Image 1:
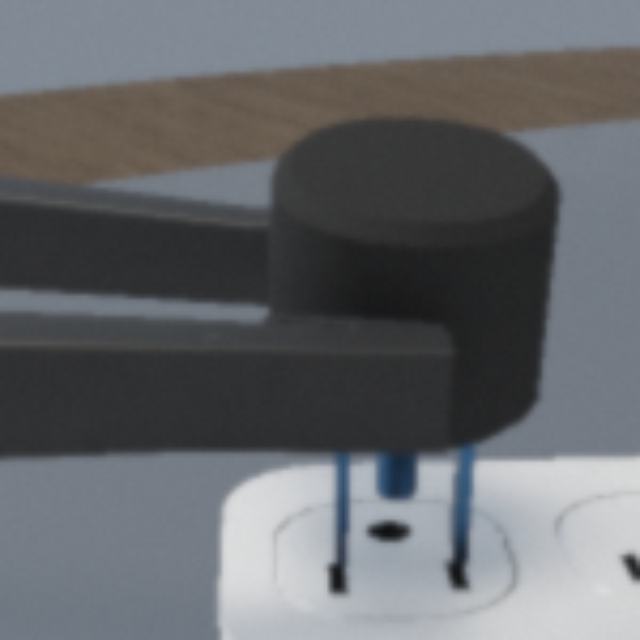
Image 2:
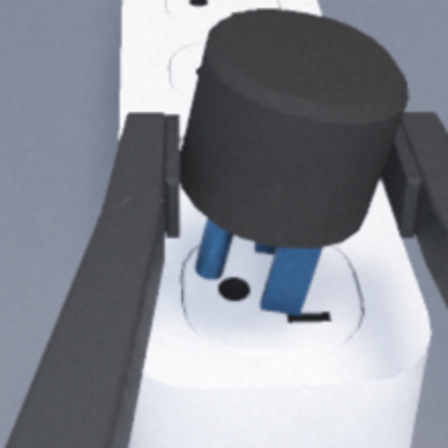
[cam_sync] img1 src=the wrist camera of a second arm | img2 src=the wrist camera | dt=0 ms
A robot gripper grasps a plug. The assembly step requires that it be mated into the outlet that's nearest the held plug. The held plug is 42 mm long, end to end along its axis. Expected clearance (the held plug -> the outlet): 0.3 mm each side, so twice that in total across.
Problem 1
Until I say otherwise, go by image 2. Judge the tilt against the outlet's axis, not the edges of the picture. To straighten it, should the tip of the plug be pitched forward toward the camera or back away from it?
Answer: The tip should be pitched back away from the camera.
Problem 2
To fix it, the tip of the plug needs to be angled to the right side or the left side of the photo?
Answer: It needs to be angled to the right side.
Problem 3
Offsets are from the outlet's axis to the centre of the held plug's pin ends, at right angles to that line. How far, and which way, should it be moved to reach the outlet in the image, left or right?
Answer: 4 mm right
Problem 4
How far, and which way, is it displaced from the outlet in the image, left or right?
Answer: 4 mm left
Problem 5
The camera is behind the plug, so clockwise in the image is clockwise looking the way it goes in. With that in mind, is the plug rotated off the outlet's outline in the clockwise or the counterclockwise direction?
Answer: It's rotated off in the clockwise direction.
